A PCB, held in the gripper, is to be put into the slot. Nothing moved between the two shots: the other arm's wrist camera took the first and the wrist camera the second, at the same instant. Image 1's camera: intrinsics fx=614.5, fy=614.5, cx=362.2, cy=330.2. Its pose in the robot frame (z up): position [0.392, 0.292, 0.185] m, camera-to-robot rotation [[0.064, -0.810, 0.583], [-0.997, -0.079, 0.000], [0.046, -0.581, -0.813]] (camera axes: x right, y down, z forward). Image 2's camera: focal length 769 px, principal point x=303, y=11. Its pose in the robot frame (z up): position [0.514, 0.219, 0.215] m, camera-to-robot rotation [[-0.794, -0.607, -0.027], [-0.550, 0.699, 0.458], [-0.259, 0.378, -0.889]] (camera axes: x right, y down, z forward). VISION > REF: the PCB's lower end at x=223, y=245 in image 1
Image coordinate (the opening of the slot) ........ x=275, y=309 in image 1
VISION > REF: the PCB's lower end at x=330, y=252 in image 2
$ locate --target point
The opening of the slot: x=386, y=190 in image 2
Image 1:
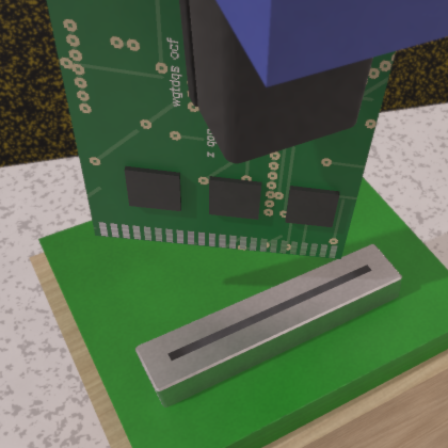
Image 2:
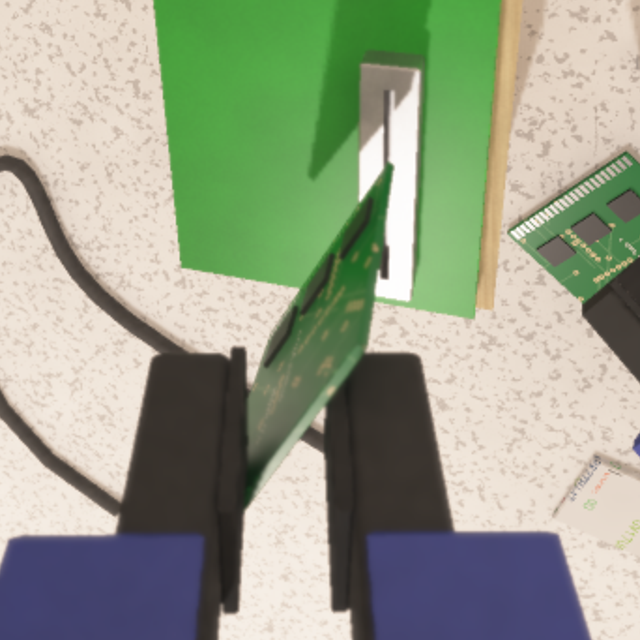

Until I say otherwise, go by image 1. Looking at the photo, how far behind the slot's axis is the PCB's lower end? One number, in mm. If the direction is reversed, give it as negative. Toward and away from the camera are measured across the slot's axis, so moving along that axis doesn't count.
6.5

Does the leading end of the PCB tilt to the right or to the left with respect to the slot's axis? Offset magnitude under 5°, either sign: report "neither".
left

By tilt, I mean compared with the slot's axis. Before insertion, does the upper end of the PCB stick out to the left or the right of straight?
right

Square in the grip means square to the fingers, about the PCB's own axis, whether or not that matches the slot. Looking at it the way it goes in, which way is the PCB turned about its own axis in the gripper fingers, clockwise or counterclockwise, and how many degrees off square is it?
29° clockwise

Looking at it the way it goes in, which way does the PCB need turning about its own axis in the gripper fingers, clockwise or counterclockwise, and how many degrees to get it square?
29° counterclockwise

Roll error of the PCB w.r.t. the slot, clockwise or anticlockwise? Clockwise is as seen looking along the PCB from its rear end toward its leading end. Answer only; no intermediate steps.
clockwise

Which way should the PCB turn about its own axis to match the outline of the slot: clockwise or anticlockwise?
anticlockwise
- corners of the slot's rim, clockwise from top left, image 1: x=167, y=353, x=367, y=264, x=372, y=270, x=171, y=360
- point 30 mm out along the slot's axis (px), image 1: x=264, y=205
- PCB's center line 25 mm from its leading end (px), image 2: x=308, y=333
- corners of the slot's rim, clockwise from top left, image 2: x=384, y=89, x=394, y=91, x=389, y=280, x=380, y=279
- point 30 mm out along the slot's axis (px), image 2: x=359, y=289
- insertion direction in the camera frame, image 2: [0.26, -0.38, 0.89]
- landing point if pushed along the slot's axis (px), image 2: x=345, y=207
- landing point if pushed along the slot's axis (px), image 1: x=232, y=292

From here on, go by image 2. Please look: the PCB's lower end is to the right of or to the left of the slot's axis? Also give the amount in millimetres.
left, 7.3 mm
